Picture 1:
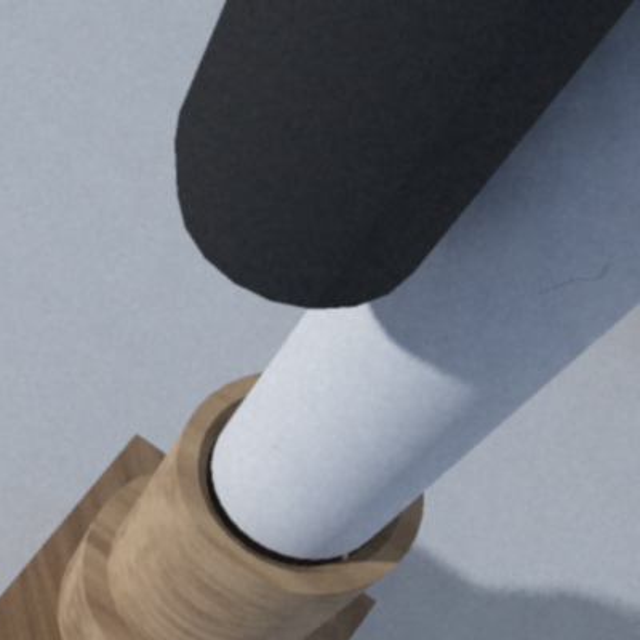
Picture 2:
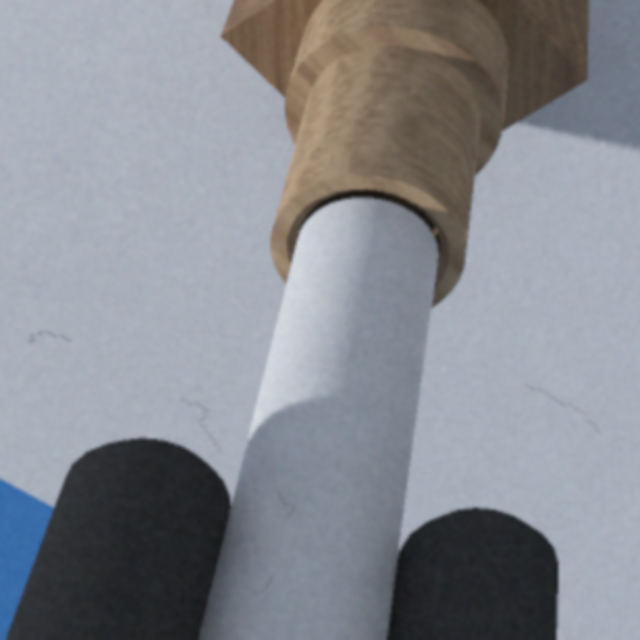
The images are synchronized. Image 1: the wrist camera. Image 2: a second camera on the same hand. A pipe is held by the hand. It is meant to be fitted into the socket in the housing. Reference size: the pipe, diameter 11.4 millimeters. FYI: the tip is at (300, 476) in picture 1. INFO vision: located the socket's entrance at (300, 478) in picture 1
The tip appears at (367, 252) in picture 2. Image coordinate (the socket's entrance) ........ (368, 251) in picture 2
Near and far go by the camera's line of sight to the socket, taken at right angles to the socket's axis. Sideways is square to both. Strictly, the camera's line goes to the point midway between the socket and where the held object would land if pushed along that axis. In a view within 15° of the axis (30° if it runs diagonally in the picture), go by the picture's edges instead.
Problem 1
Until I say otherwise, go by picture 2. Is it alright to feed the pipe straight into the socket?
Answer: Yes. It's lined up and straight, so slide it straight in.
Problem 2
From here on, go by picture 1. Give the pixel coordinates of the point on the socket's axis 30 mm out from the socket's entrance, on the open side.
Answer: (605, 140)
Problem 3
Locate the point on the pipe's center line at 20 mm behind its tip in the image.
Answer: (471, 287)
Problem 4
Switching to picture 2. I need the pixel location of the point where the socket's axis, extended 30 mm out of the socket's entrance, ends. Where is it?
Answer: (303, 584)
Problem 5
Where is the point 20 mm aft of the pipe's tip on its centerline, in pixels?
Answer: (328, 456)
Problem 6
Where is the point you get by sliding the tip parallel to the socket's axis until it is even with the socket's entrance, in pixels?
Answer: (368, 250)
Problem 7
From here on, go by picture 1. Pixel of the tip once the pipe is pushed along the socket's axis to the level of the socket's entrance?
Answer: (299, 478)
